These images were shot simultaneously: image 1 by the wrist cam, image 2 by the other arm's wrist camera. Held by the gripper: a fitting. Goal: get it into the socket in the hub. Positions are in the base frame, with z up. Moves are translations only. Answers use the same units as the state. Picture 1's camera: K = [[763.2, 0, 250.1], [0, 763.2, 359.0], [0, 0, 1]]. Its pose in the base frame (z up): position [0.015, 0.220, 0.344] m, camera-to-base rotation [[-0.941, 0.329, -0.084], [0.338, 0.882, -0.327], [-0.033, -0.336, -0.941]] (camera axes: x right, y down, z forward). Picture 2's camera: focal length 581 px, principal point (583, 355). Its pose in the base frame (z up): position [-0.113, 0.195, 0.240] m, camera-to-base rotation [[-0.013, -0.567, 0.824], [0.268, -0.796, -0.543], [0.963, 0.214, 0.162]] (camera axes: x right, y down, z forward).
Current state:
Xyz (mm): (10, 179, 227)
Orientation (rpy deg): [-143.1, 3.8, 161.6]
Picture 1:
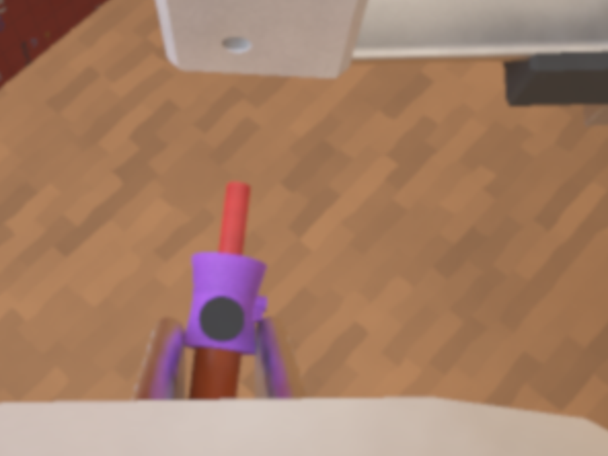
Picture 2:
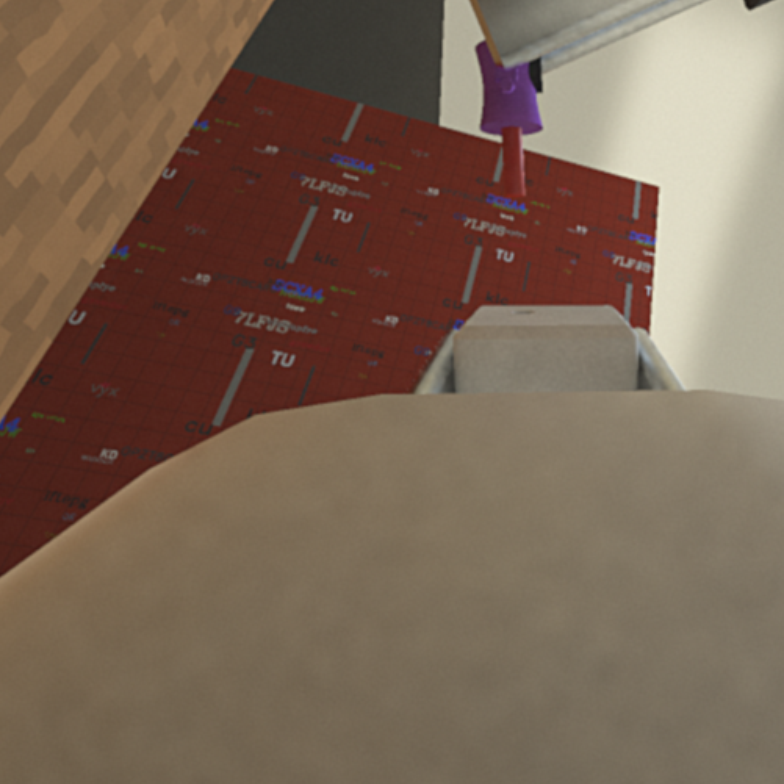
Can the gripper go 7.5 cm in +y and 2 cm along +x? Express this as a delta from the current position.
(20, 75, 0)
